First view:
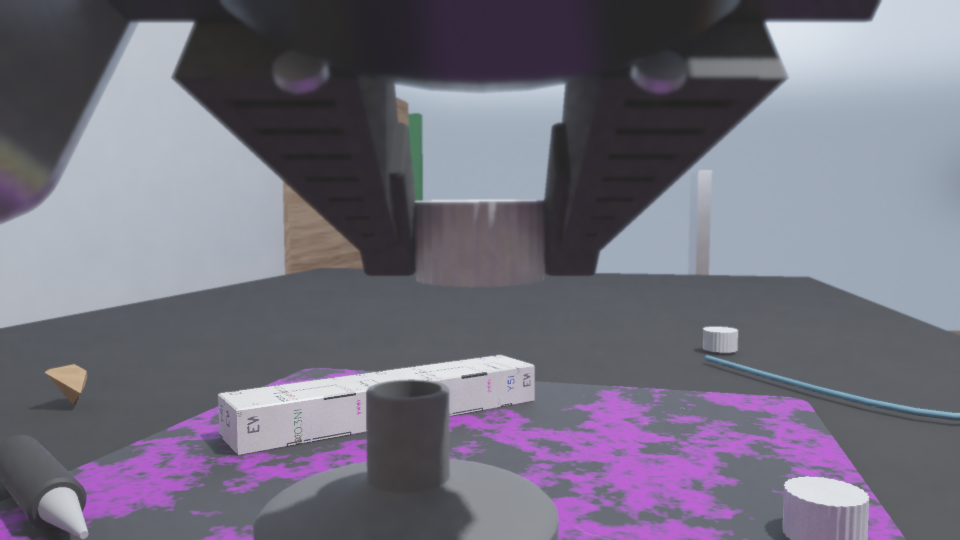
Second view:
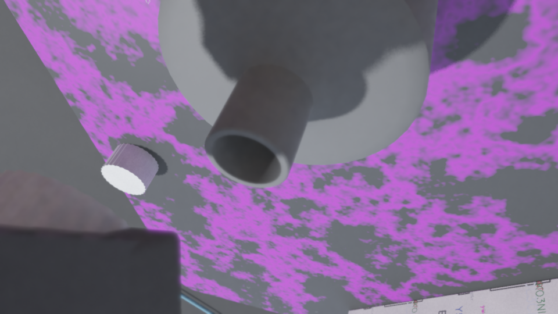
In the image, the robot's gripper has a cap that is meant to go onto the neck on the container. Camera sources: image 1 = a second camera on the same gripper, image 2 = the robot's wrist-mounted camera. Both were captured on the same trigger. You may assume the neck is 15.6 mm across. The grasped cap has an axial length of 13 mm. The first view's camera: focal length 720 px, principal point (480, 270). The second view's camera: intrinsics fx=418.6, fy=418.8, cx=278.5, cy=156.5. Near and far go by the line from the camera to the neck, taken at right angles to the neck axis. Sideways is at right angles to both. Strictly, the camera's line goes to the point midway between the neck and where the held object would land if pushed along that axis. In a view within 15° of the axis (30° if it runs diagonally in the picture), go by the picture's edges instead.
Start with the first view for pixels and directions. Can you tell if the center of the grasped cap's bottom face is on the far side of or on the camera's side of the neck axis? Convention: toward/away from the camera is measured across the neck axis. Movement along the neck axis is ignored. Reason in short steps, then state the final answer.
The first view: leading end at (480, 278), neck at (407, 388)
The second view: leading end at (71, 222), neck at (246, 160)
Let g be the gap along the axis, d the offset away from the first view's camera, and s the offset to the right in the first view
s ≈ 13.0 mm
In the first view it looks 17.9 mm out along the axis: 0.97 g + 0.24 d - 0.01 s = 17.9
In the second view it looks -18.2 mm across the axis (right is positive): 0.66 d - 0.75 s = -18.2
Solving: g = 21.8 mm, d = -12.8 mm
Final answer: camera's side
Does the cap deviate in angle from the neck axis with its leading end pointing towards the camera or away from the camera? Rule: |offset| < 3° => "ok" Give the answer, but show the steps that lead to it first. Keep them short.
If it were straight, the cap would be seen about 84° from end-on
It's seen about 83° from end-on
Its rear end leans 84 - 83 = 1° towards the camera, so its leading end points away from the camera
Final answer: ok
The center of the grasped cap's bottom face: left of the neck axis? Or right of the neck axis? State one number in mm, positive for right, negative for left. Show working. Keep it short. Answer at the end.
Leading end at (480, 278), neck at (407, 388)
Gap along the axis ≈ 21.9 mm
Pushed straight on, it lands at (480, 406)
Its miss has a component of 72.4 px right
Scale that way ≈ 5.59 px/mm
Offset = 72.4 / 5.59 = 13.0 mm
Final answer: 13.0
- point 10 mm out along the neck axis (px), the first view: (407, 335)
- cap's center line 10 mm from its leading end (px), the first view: (479, 219)
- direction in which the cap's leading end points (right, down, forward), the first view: [0.01, 0.99, 0.10]
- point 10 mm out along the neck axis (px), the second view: (224, 208)
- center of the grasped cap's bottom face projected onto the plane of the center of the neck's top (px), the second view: (148, 113)
